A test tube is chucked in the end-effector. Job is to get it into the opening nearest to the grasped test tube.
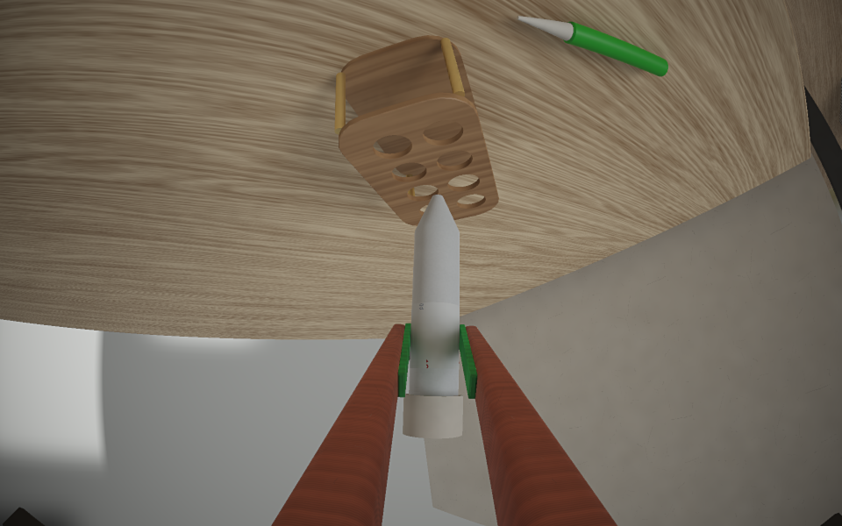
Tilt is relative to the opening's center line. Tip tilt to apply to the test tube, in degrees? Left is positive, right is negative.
+8°

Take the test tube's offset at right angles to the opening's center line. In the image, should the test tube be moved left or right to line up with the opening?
Right

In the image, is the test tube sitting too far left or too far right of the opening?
Left
